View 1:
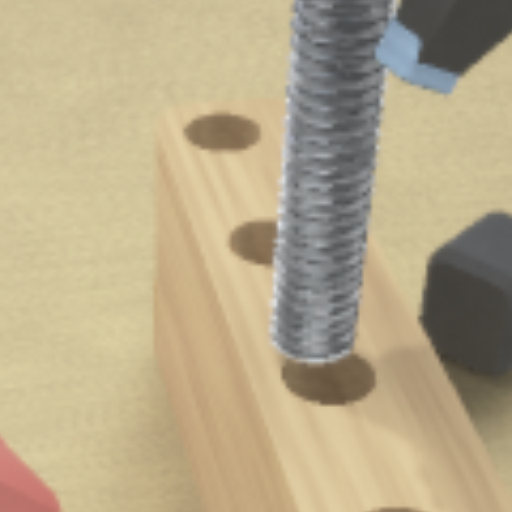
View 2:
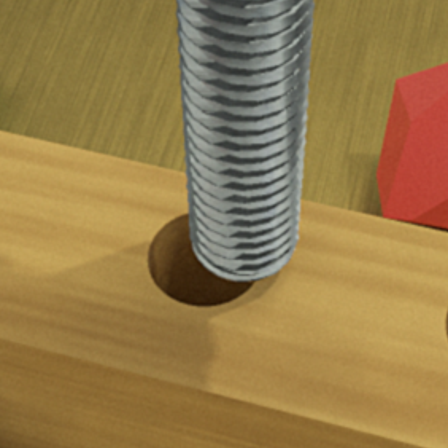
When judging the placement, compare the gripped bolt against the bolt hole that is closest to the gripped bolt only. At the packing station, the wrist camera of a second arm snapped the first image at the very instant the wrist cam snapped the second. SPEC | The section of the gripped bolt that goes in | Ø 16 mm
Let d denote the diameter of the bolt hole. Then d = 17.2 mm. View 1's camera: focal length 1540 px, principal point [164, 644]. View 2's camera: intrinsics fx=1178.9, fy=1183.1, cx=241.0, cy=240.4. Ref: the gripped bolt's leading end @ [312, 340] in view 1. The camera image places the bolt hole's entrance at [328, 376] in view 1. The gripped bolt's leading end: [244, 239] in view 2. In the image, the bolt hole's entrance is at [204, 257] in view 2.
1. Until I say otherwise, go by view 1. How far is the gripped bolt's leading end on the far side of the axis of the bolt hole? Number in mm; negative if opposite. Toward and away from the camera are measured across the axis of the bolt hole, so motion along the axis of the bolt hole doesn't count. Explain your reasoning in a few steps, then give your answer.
View 1: bottom at [312, 340], bolt hole at [328, 376]
View 2: bottom at [244, 239], bolt hole at [204, 257]
Let g be the gap along the axis, d the offset away from view 1's camera, and s the offset to the right in view 1
s ≈ -3.7 mm
In view 1 it looks 6.0 mm out along the axis: 0.81 g + 0.59 d = 6.0
In view 2 it looks 2.4 mm out along the axis: 0.56 g - 0.5 d - 0.66 s = 2.4
Solving: g = 4.0 mm, d = 4.6 mm
=> 4.6

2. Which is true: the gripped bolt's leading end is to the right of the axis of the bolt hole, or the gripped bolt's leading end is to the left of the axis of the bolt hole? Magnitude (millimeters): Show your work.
Bottom at [312, 340], bolt hole at [328, 376]
Gap along the axis ≈ 4.1 mm
Pushed straight in, it lands at [310, 359]
Its miss has a component of 20.3 px left
Scale that way ≈ 5.5 px/mm
Offset = 20.3 / 5.5 = 3.7 mm
=> 3.7 mm left

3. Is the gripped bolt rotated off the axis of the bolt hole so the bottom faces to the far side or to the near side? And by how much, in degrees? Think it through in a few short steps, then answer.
If it were straight, the gripped bolt would be seen about 55° from end-on
It's seen about 55° from end-on
Its upper end leans 55 - 55 = 0°
=> 0 degrees
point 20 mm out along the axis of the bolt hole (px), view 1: [339, 281]
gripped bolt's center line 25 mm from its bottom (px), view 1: [323, 218]
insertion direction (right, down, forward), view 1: [-0.01, 0.69, 0.73]
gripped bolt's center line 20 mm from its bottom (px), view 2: [244, 153]
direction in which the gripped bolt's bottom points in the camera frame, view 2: [0.00, 0.57, 0.82]
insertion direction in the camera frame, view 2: [0.00, 0.57, 0.82]
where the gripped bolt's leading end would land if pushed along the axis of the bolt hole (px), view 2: [244, 254]

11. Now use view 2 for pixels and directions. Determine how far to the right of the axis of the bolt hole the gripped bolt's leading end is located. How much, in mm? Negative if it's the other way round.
5.9

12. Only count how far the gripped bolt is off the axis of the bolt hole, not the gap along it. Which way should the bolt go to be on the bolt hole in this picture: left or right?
left
